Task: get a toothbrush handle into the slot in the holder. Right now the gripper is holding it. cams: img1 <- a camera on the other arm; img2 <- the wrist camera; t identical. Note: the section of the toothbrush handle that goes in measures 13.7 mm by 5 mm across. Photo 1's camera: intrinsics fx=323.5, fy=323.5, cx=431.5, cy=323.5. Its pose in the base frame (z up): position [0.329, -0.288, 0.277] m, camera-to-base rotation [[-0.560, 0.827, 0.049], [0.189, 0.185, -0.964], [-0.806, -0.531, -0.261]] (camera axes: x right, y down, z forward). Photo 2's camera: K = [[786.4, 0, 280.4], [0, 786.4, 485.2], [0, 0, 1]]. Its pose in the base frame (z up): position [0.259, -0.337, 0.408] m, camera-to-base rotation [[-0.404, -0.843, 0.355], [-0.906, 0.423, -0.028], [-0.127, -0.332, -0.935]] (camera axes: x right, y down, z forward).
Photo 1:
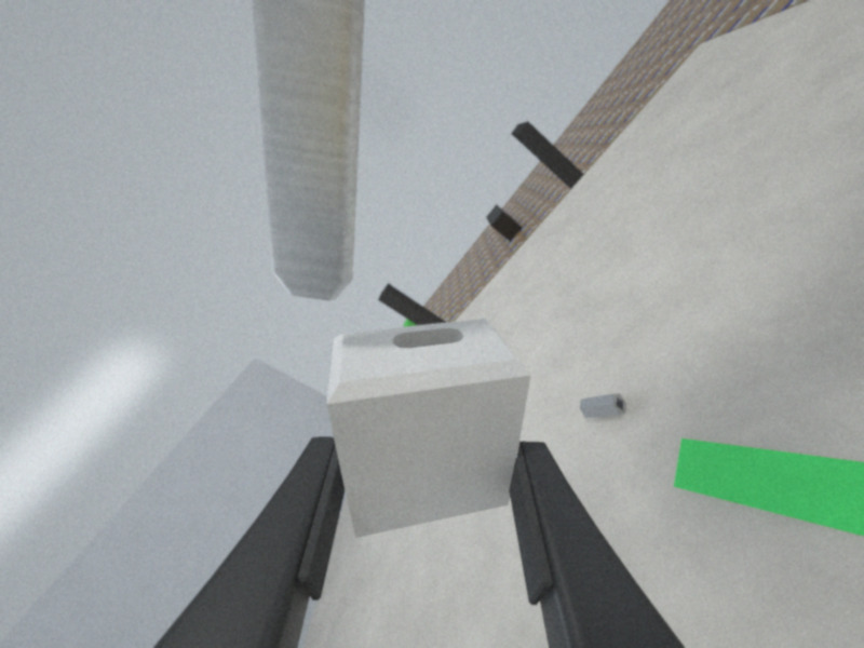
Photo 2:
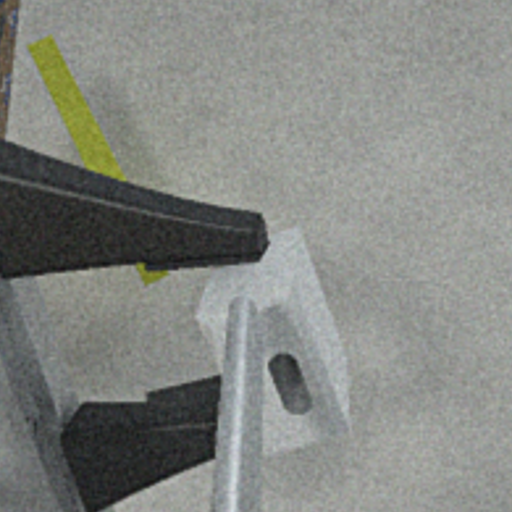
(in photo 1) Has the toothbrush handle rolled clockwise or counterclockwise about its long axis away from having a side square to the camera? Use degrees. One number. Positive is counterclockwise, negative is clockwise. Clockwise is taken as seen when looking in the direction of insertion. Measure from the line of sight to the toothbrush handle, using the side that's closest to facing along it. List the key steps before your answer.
Across its leading end, its midline runs from (290, 291) to (336, 298)
Square to the camera, that would run from (288, 294) to (337, 295)
So it's rolled about 19° clockwise
Final answer: -19

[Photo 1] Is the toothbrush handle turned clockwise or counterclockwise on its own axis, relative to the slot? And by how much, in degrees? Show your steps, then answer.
Across its leading end, its midline runs from (290, 291) to (336, 298)
Matched to the slot, that would run from (289, 293) to (337, 296)
So it's rolled about 12° clockwise
Final answer: 12 deg clockwise

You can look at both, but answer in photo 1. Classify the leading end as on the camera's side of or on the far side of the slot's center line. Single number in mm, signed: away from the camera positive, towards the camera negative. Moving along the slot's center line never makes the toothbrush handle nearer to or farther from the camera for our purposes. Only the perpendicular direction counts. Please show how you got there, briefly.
Photo 1: leading end at (313, 295), slot at (428, 337)
Photo 2: leading end at (247, 317), slot at (290, 384)
Let g be the gap along the axis, d the offset away from photo 1's camera, and s the offset to the right in photo 1
s ≈ -21.0 mm
In photo 1 it looks 8.0 mm out along the axis: 0.86 g + 0.51 d + 0.09 s = 8.0
In photo 2 it looks -8.9 mm across the axis (right is positive): 0.91 d + 0.41 s = -8.9
Solving: g = 11.7 mm, d = -0.3 mm
Final answer: -0.3

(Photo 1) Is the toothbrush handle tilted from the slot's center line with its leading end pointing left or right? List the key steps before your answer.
Leading end at (313, 295)
30 mm back along its center line: (310, 96)
If it were straight, that would be at (273, 92)
The difference has a component of 37.4 px right
At about 7.68 px/mm, that's 37.4 / 7.68 = 4.9 mm
Its tail end leans asin(4.9 / 30) = 9° that way, so its leading end points left
Final answer: Left
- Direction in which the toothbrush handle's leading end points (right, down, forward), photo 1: [-0.15, 0.88, 0.46]
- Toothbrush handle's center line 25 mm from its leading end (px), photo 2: (243, 398)
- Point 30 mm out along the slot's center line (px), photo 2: (284, 459)
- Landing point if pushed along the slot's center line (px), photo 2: (252, 295)
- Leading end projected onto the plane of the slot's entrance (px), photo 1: (324, 350)

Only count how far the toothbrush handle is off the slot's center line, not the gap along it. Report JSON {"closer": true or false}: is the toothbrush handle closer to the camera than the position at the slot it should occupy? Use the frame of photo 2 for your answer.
{"closer": true}

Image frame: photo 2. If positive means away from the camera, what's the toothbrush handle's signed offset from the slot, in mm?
-18.4 mm
